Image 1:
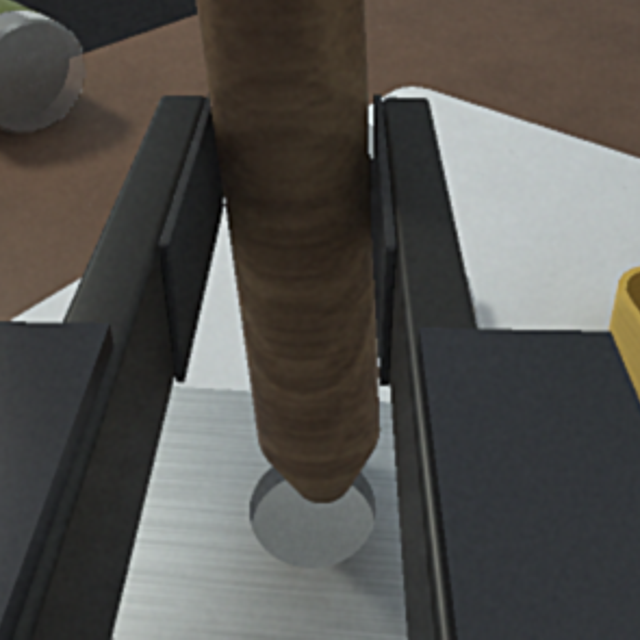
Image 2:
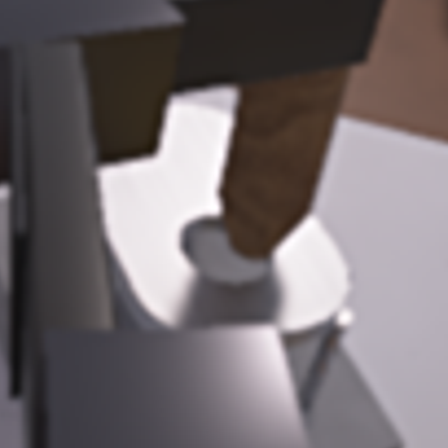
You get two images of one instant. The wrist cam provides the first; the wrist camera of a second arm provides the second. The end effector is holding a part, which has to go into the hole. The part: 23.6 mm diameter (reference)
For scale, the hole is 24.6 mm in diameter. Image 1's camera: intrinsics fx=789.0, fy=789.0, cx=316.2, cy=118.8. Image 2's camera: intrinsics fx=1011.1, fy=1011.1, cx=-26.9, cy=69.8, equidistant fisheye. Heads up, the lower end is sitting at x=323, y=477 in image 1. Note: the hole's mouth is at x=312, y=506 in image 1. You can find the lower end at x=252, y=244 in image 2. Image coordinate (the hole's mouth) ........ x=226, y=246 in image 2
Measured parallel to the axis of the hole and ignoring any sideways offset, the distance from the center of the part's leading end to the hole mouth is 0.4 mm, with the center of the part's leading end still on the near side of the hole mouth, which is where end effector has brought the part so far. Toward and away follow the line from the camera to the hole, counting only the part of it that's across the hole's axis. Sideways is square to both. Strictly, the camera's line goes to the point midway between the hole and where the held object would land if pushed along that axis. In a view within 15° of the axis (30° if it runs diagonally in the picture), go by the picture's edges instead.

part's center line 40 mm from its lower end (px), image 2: x=287, y=107
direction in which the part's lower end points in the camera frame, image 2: [-0.04, 0.85, 0.52]
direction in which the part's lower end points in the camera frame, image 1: [0.06, 0.88, 0.47]
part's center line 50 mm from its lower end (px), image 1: x=305, y=281
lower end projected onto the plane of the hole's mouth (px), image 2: x=251, y=246
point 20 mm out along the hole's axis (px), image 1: x=310, y=435
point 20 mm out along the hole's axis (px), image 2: x=243, y=183

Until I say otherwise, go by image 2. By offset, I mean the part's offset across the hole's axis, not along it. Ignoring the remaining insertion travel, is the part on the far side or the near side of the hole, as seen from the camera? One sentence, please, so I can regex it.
It is on the far side.

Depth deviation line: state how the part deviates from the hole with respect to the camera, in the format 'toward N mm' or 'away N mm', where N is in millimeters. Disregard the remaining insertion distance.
away 2.6 mm

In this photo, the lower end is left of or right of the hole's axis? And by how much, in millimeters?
right, 6.0 mm

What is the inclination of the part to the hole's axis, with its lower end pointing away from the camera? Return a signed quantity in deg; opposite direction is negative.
-2

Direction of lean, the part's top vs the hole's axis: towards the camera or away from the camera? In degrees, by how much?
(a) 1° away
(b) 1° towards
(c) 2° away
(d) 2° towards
c
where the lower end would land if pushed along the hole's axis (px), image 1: x=323, y=478

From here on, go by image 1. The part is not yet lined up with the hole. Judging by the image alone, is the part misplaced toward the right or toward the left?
Toward the right

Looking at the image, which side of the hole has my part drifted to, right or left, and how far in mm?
Right, 2.2 mm
